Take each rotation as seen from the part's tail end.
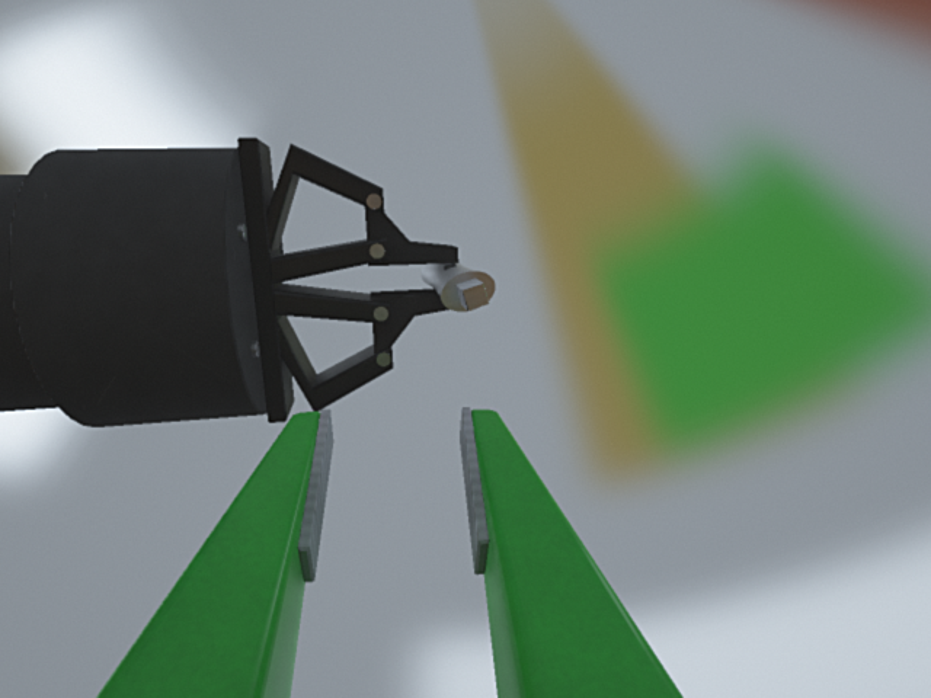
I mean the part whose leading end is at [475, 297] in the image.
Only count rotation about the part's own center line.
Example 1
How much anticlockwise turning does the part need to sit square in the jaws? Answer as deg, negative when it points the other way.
15.6

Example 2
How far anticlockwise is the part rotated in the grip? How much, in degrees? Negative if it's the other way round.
-15.6
